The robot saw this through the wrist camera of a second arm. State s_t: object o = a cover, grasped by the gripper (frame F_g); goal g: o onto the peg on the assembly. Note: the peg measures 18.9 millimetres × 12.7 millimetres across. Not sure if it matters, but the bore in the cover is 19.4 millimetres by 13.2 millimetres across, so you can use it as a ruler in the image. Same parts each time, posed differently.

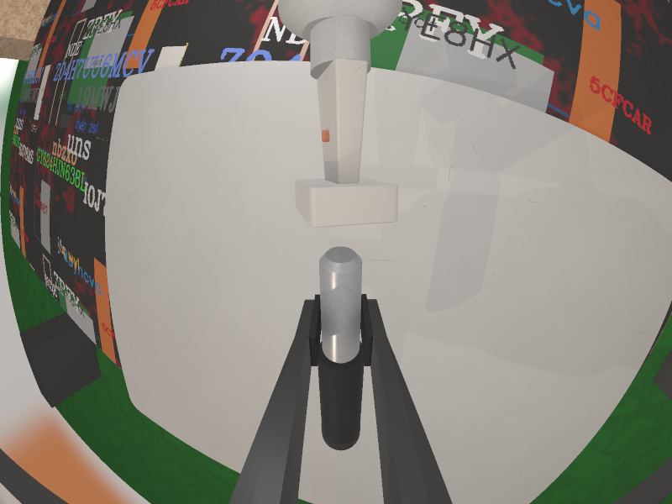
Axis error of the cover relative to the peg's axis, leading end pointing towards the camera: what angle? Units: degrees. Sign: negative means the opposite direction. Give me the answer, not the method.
0
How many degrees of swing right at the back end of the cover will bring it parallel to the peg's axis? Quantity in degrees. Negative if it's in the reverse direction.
0
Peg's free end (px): (340, 254)

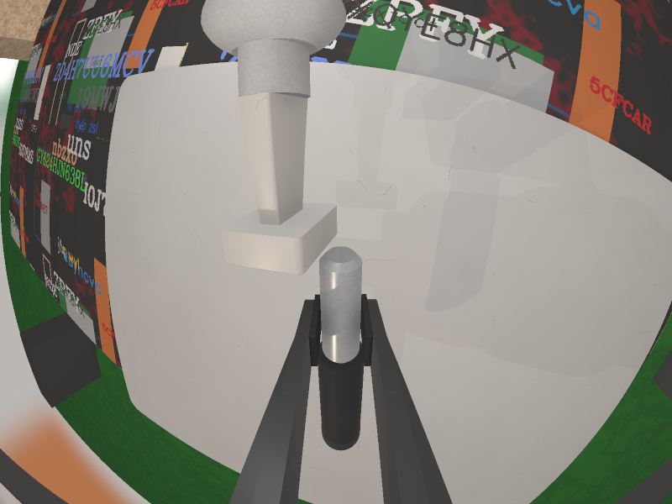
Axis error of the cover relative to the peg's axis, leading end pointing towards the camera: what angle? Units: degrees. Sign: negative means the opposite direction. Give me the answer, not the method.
-6
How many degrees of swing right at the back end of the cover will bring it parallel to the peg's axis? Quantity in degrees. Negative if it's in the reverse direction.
1
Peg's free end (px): (340, 254)

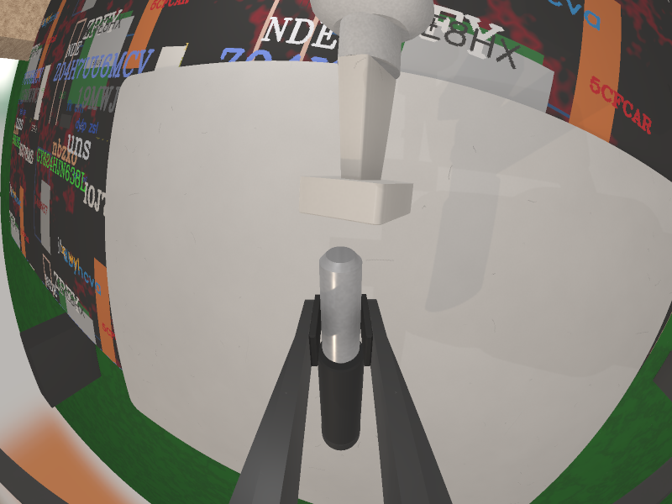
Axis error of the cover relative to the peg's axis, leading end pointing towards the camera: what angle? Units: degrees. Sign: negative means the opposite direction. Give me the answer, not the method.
2
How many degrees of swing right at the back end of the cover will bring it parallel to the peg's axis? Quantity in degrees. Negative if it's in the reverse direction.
-4
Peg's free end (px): (340, 254)

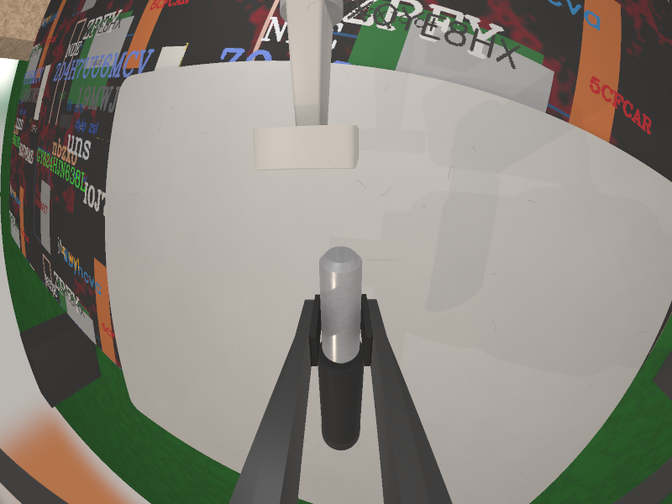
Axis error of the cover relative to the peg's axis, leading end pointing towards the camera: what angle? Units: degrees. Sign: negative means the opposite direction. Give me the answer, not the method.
-4
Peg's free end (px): (340, 254)

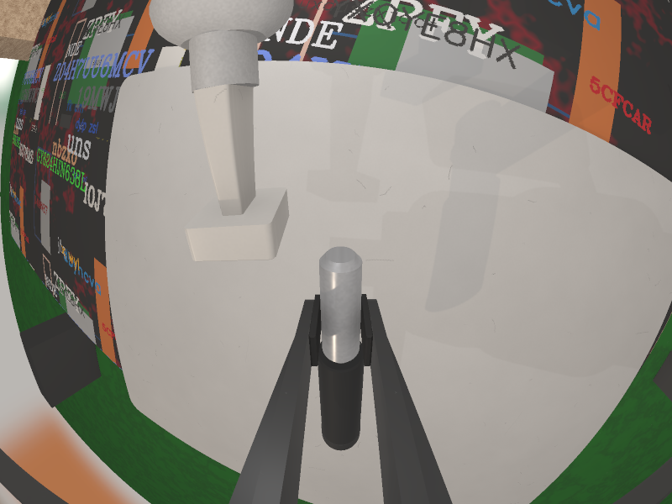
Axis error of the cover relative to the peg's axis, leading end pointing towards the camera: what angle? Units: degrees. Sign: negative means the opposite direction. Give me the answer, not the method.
-11
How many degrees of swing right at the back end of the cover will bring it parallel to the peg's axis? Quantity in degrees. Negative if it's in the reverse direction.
2
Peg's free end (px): (340, 254)

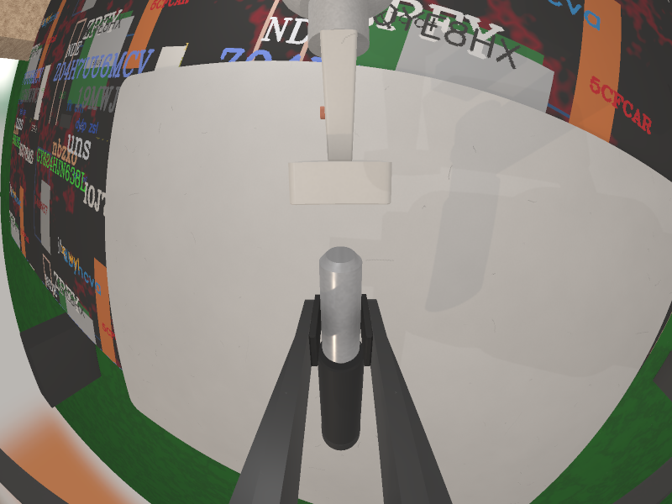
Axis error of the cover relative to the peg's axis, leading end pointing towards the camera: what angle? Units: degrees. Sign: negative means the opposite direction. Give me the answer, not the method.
0
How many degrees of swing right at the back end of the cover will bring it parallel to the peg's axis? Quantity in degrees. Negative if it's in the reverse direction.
0
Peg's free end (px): (340, 254)

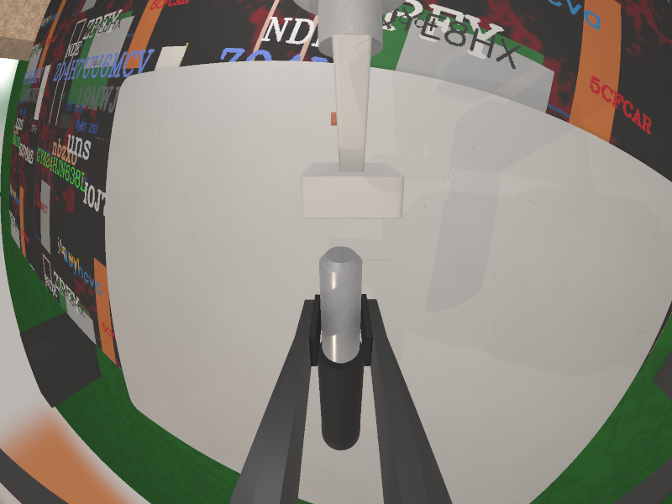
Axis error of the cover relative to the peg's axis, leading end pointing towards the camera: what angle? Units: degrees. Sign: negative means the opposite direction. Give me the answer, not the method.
-5
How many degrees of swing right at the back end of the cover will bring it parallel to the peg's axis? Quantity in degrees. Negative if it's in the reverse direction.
0
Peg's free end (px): (340, 254)
